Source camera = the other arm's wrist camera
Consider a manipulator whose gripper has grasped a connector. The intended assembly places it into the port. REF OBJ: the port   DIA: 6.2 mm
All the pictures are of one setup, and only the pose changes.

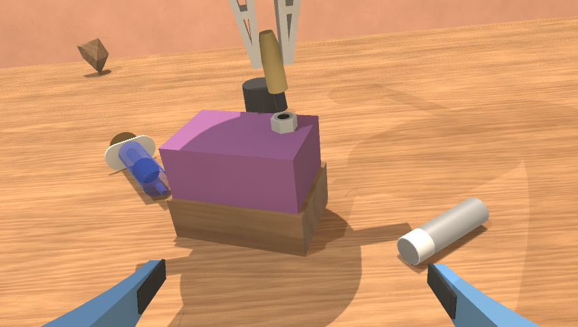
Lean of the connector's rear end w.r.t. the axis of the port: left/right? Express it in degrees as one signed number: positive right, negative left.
-6
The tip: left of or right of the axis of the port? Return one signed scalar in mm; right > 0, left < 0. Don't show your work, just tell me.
-0.1
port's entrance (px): [283, 116]
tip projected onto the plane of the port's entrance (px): [283, 115]

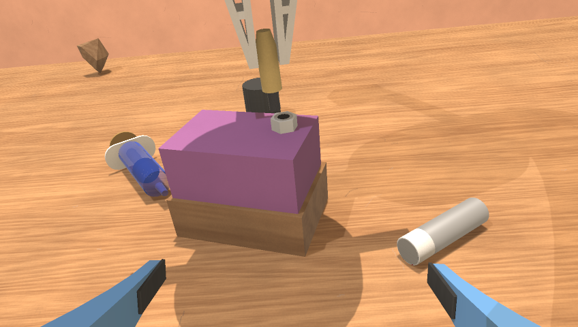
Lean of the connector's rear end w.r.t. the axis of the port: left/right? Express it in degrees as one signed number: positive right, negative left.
-2
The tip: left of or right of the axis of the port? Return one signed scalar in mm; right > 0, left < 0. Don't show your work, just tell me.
-3.7
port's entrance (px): [283, 116]
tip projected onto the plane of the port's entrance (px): [276, 117]

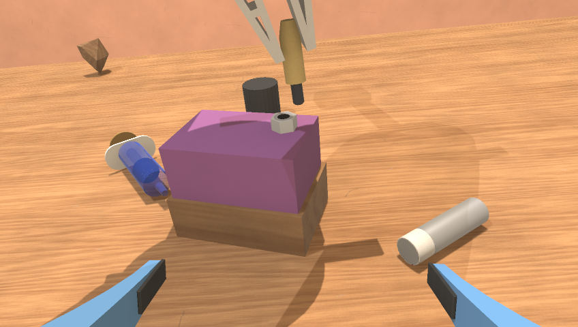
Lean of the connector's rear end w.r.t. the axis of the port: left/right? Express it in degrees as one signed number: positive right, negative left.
-3
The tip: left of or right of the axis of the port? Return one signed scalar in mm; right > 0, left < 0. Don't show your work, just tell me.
8.0
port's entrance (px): [283, 116]
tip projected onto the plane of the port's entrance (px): [300, 117]

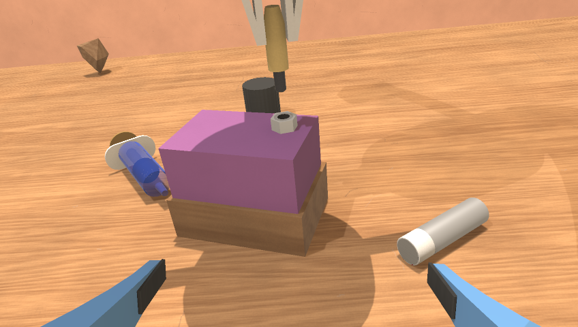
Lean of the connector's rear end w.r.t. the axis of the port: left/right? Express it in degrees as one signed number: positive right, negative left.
0
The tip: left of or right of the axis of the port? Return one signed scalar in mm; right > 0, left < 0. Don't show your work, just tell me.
0.0
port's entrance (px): [283, 116]
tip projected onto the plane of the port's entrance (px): [283, 116]

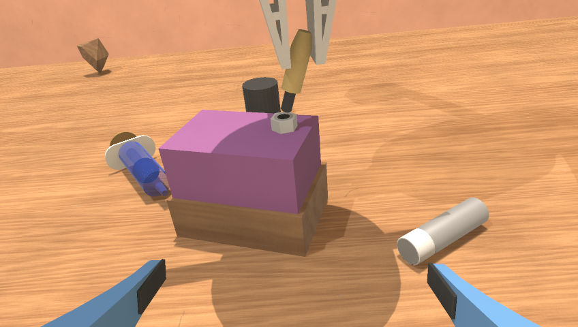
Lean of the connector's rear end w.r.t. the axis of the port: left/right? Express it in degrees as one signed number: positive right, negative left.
18
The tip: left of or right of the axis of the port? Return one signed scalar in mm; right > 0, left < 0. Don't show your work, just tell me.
1.4
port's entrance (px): [283, 116]
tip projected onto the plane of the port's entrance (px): [286, 117]

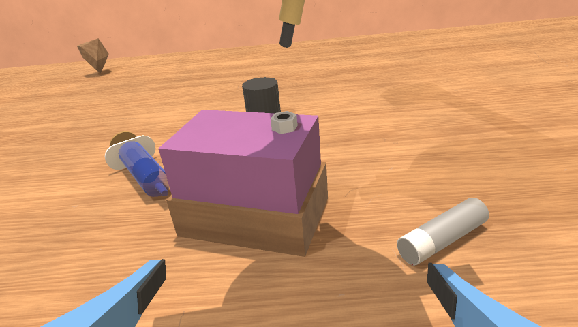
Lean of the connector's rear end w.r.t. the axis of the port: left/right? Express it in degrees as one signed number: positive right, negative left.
16
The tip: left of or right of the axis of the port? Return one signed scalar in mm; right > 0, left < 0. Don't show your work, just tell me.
3.9
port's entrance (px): [283, 116]
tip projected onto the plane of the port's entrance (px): [291, 115]
